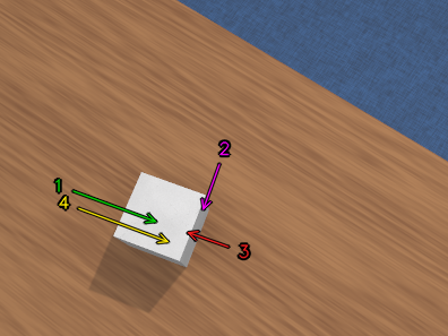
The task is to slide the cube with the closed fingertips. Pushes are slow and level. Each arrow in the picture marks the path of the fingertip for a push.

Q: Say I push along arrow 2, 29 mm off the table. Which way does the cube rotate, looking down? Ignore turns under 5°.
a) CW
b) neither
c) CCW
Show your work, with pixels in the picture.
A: The push goes from (219, 164) to (203, 208).
In the picture, it goes mostly down.
The center of mass is at (165, 222).
The push's line passes right of the center of mass.
Pushing down, right of the center of mass, turns it clockwise.
Answer: a
